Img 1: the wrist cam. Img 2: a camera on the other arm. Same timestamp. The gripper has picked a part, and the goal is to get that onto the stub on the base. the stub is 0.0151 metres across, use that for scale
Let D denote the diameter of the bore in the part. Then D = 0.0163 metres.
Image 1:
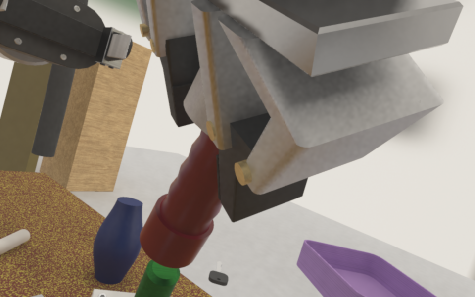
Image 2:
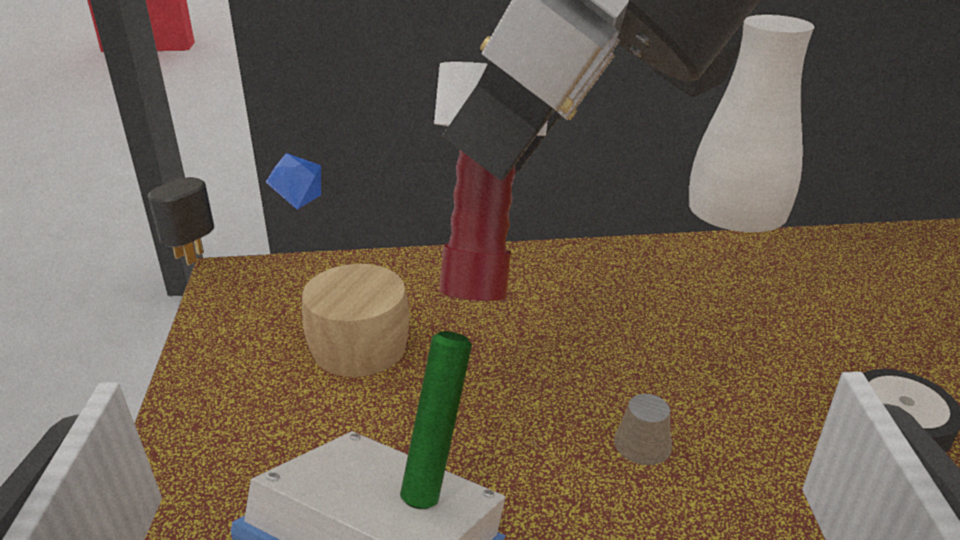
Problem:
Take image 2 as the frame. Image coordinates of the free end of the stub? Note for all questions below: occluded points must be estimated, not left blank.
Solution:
(453, 336)
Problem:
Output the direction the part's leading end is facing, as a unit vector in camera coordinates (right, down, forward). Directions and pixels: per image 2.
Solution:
[-0.11, 0.98, 0.16]
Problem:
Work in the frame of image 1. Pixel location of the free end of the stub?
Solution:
(164, 267)
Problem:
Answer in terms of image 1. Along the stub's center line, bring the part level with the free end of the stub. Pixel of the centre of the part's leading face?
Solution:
(157, 269)
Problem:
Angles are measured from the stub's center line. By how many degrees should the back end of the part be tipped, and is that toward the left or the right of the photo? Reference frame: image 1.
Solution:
4.8°, toward the left.
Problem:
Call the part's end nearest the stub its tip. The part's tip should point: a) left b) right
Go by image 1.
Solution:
b
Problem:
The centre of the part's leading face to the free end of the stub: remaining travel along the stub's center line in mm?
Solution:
16.9 mm
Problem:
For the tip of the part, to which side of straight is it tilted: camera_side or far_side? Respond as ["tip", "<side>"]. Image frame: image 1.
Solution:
["tip", "camera_side"]
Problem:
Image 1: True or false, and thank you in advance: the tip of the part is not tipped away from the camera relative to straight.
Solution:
True
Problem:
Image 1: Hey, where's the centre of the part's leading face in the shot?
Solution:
(168, 243)
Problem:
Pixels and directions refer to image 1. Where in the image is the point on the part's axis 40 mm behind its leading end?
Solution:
(212, 168)
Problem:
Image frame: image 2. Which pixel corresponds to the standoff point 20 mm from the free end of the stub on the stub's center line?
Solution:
(464, 283)
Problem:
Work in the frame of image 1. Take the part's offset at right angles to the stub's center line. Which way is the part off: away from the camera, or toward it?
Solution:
toward
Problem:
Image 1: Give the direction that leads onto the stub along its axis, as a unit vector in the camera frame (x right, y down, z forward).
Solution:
[-0.39, 0.80, 0.46]
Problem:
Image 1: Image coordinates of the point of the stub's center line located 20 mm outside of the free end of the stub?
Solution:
(179, 236)
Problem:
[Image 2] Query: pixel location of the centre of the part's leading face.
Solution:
(472, 293)
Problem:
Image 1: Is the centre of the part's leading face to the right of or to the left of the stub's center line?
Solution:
left
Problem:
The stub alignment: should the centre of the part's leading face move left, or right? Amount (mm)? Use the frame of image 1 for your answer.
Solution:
right, 2.7 mm
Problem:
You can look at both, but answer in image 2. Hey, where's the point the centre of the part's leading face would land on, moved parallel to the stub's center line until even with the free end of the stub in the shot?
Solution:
(463, 338)
